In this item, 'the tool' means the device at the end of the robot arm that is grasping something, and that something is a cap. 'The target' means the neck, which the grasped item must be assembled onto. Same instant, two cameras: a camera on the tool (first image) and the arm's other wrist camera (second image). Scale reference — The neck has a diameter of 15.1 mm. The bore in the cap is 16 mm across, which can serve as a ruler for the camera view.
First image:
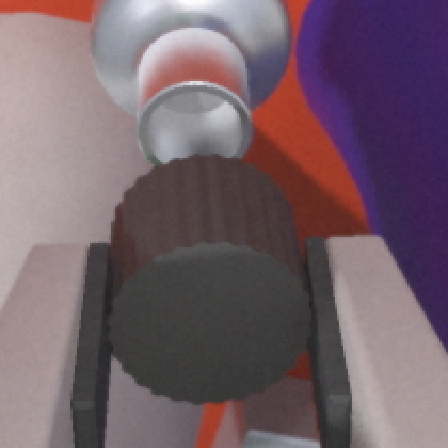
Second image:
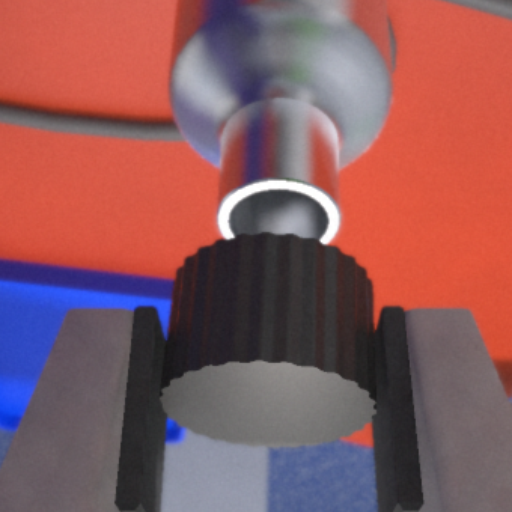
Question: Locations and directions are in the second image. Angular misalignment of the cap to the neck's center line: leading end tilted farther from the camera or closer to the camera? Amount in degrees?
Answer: closer, 1°
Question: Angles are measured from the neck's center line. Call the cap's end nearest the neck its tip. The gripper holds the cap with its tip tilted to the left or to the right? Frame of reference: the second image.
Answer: The tip is tilted to the right.
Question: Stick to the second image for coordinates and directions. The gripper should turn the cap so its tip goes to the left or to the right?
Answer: So the tip goes to the left.
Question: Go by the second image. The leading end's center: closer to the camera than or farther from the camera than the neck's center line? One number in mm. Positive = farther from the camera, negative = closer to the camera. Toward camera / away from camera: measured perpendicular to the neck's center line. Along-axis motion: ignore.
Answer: -3.9
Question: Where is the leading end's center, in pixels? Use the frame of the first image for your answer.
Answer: (202, 230)
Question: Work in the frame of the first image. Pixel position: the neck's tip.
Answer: (194, 132)
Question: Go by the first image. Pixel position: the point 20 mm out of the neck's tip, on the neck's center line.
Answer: (199, 250)
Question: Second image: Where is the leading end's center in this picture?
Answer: (273, 294)
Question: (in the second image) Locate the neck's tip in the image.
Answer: (278, 222)
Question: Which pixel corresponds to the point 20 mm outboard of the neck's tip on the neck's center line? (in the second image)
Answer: (276, 369)
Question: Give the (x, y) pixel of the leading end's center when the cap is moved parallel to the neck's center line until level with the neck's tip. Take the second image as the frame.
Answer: (274, 201)
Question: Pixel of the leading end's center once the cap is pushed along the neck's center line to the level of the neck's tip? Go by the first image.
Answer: (199, 157)
